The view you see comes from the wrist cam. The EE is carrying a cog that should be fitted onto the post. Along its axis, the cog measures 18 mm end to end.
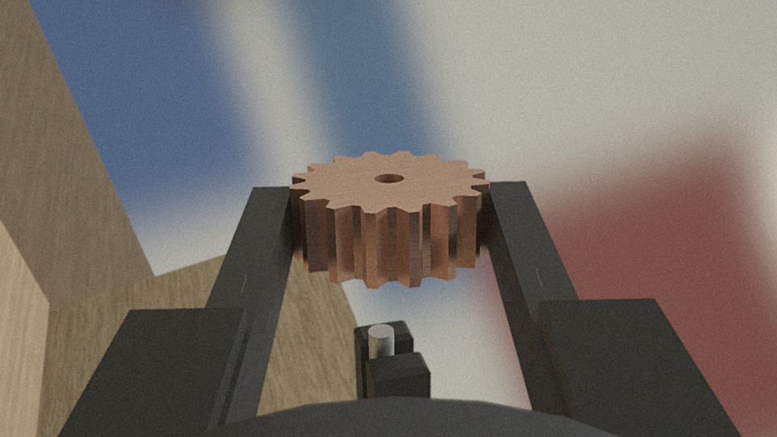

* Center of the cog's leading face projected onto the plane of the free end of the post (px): (392, 334)
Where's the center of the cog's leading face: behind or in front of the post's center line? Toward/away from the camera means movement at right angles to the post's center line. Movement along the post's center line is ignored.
In front
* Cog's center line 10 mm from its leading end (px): (389, 209)
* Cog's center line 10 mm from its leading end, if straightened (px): (389, 210)
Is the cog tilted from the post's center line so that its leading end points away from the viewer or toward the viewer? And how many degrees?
3 degrees toward
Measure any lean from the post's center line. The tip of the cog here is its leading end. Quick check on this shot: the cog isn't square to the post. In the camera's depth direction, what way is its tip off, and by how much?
Toward the camera, 3°
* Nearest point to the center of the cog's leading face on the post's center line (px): (378, 243)
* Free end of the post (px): (381, 330)
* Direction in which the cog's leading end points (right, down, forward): [0.02, 0.93, 0.36]
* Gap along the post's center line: 26.2 mm
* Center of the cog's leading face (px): (390, 246)
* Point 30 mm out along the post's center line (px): (378, 230)
